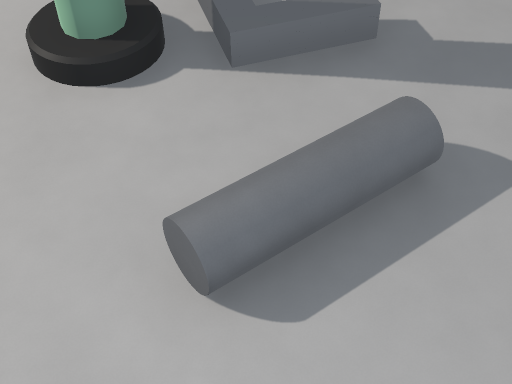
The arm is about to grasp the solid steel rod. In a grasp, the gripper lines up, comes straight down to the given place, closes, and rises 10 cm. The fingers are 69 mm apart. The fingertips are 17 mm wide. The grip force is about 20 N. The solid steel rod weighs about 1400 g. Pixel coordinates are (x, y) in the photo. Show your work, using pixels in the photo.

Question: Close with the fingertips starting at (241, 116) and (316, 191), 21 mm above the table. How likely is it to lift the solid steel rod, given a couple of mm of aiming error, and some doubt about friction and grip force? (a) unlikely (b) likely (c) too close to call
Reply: Way in: a finger hits the solid steel rod at (304, 172).
Answer: a
